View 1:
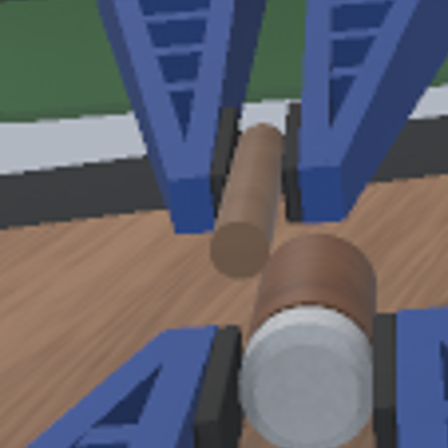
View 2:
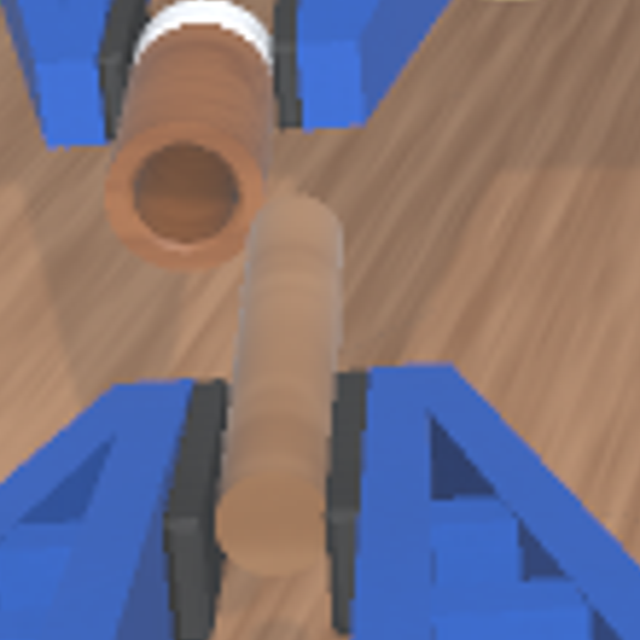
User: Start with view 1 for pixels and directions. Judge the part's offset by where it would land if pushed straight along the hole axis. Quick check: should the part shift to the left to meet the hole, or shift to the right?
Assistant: It should shift to the right.
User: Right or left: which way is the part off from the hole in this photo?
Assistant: It's off to the left.
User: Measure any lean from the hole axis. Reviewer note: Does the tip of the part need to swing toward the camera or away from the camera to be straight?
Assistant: The tip needs to swing 1.5° toward the camera.
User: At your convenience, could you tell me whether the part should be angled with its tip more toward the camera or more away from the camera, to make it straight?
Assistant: Toward
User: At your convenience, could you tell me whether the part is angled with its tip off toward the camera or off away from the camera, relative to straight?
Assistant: Away
